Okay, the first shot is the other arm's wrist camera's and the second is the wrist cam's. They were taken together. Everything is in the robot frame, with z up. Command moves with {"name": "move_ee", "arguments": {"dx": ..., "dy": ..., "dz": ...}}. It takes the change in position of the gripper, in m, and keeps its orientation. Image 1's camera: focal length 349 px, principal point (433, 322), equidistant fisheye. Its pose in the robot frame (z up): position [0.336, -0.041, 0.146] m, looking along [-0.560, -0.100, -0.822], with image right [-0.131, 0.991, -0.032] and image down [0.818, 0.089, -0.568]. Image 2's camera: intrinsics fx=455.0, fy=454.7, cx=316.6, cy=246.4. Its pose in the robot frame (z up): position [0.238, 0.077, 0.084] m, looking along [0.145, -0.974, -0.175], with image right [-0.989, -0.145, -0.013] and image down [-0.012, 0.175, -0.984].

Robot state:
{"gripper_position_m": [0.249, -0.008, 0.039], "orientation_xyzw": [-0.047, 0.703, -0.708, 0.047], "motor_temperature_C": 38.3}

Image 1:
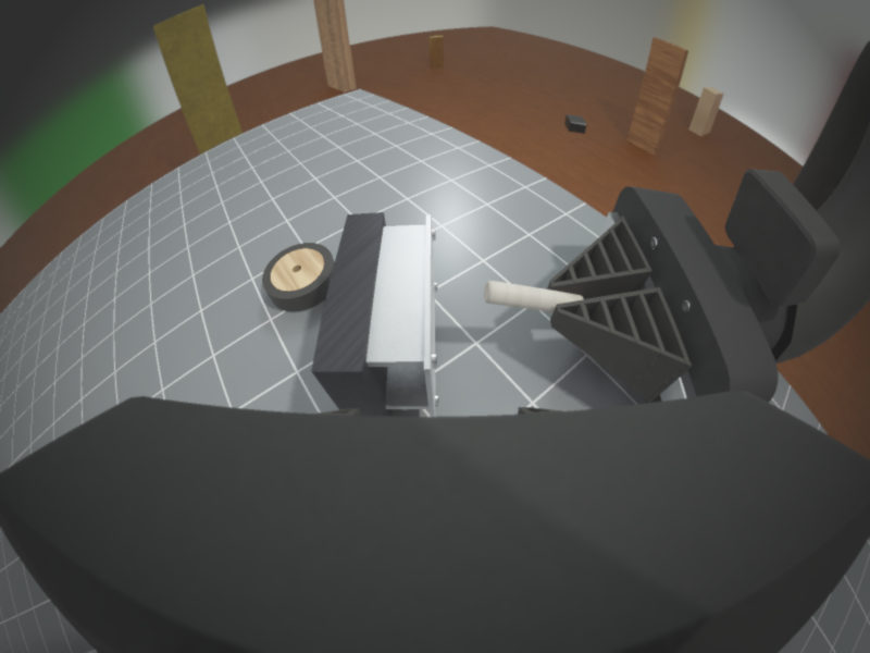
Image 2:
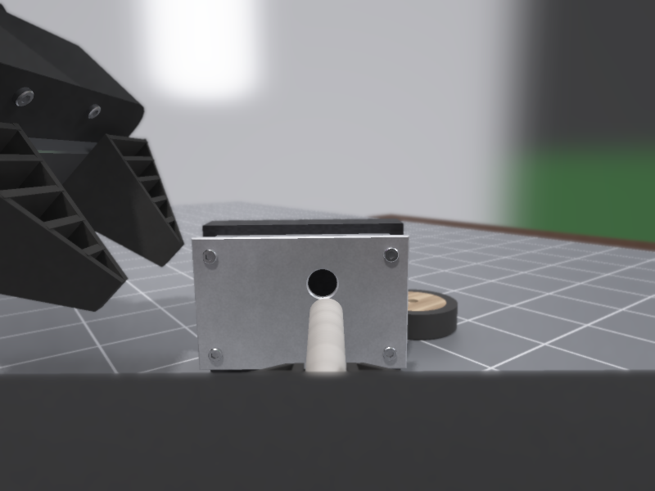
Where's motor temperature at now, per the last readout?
38.3 C
